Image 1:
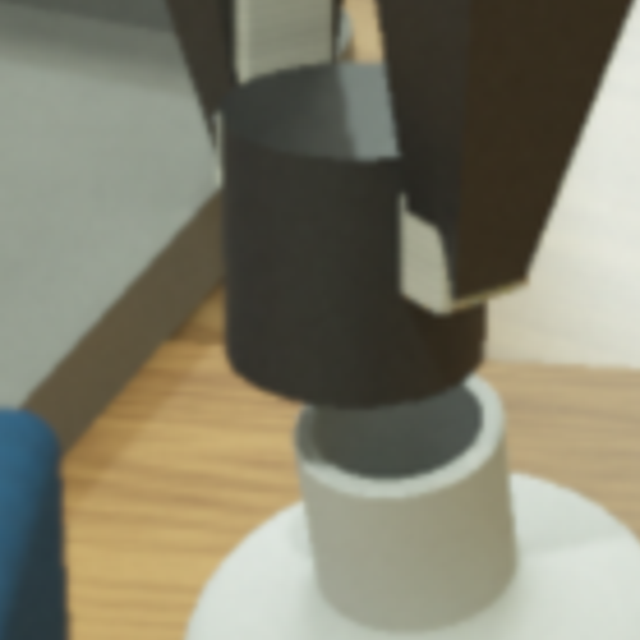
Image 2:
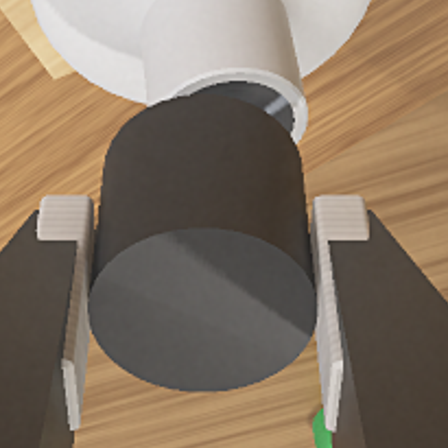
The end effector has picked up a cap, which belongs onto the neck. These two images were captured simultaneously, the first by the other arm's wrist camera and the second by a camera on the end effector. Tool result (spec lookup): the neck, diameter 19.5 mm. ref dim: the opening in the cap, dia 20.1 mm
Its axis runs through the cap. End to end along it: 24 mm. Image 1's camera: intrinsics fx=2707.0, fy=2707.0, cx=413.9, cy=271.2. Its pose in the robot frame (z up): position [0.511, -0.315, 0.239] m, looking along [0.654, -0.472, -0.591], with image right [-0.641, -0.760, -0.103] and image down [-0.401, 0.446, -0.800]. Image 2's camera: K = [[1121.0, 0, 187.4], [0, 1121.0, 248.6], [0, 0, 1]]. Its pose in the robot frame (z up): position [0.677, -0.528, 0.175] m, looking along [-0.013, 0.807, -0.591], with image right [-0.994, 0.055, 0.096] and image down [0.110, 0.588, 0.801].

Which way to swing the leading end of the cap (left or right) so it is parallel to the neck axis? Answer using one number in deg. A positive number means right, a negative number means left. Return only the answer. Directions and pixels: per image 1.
+7
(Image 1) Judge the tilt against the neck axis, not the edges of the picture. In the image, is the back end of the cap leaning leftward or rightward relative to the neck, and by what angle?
Rightward, 7°
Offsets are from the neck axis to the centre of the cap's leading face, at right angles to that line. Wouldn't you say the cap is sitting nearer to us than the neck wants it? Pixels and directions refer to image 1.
No
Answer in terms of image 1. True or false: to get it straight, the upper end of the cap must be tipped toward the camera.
True
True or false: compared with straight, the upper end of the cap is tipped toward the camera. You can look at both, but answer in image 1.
False
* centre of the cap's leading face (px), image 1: (355,351)
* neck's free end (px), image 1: (397,423)
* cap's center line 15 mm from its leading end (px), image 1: (355,199)
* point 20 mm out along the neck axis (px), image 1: (373,247)
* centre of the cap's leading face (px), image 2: (202,176)
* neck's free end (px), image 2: (229,127)
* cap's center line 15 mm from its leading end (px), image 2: (202,260)
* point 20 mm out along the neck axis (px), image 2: (251,259)
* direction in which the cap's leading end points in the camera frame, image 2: [0.01, -0.66, 0.75]
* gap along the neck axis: 7 mm
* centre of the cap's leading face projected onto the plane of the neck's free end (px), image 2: (197,135)
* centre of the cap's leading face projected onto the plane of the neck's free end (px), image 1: (363,407)
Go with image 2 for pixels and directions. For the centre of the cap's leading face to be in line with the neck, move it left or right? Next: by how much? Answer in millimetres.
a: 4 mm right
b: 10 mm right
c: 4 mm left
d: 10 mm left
a
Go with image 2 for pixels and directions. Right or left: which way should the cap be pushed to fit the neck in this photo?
It should be pushed to the right.
